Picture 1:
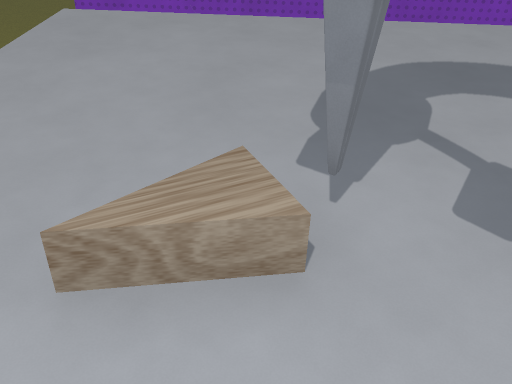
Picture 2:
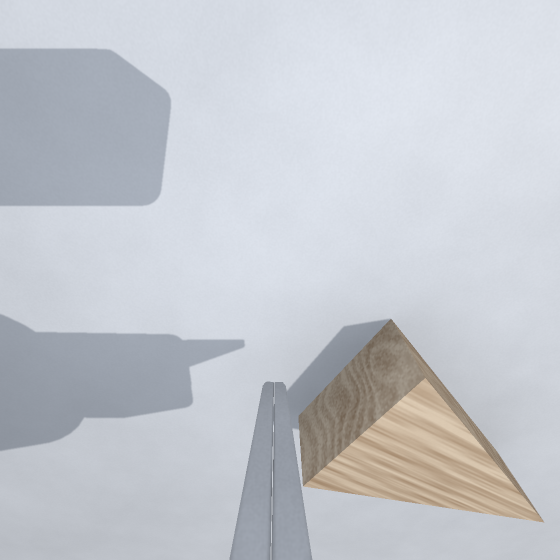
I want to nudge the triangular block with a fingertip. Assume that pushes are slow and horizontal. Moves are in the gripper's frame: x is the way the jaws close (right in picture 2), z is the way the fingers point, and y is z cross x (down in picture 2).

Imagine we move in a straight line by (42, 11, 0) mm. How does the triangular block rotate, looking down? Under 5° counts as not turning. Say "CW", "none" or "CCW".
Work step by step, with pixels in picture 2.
The push goes from (274, 385) to (396, 410).
In picture 2, it goes mostly right.
The center of mass is at (411, 432). Projected to the push's height, it's at (422, 455).
The push's line passes above the center of mass.
Pushing right, above the center of mass, turns it clockwise.
Answer: CW
